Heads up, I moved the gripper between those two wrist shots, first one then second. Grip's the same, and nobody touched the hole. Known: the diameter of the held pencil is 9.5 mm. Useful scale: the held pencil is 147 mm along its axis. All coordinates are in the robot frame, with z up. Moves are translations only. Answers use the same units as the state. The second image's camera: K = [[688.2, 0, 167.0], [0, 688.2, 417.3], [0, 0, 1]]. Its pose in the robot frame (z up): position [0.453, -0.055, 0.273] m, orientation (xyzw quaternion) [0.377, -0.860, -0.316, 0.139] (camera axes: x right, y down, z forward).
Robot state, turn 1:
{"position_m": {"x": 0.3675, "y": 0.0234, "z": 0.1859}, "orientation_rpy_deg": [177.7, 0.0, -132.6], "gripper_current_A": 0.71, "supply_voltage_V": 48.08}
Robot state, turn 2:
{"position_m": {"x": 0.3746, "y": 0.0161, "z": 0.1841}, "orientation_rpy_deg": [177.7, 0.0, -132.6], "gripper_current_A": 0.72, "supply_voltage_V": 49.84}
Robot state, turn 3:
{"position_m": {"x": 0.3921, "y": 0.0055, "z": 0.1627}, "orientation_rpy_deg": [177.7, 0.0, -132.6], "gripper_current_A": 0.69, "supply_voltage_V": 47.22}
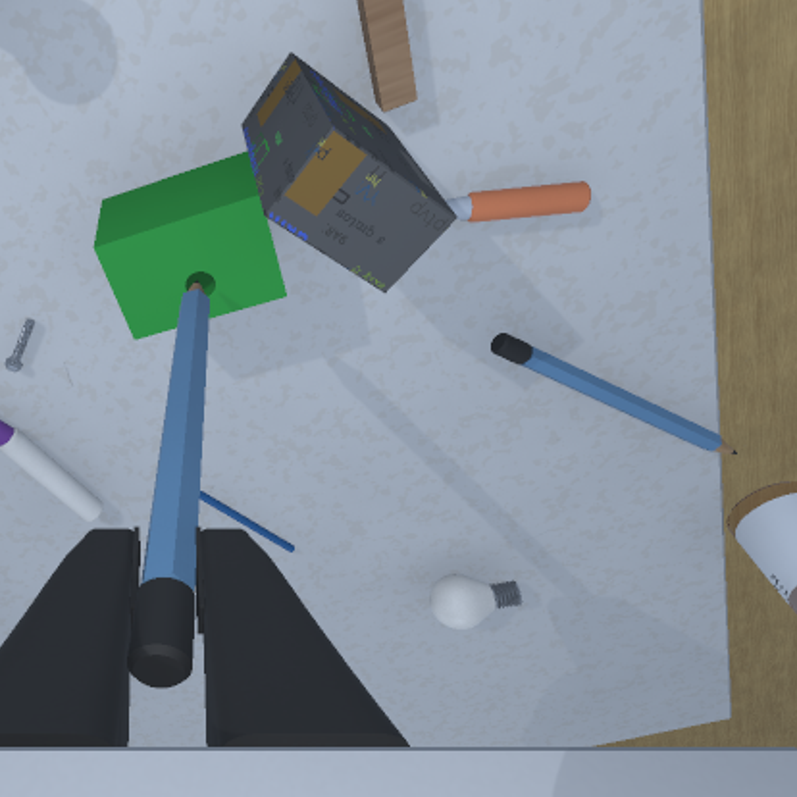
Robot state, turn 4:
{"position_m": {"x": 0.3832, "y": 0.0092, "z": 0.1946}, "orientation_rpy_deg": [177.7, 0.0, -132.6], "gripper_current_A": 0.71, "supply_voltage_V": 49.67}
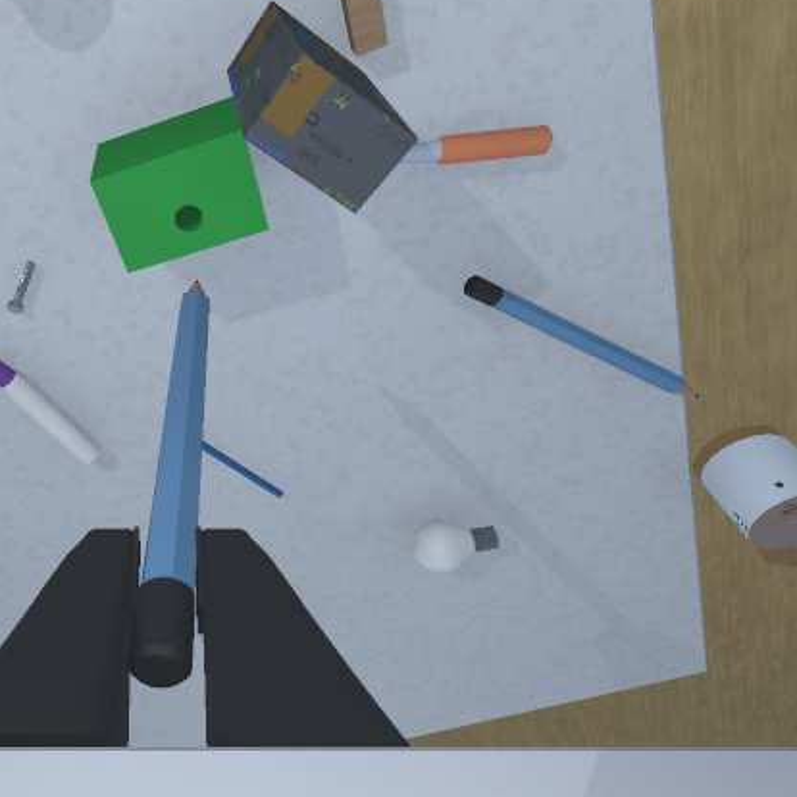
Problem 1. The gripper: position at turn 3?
{"x": 0.3921, "y": 0.0055, "z": 0.1627}
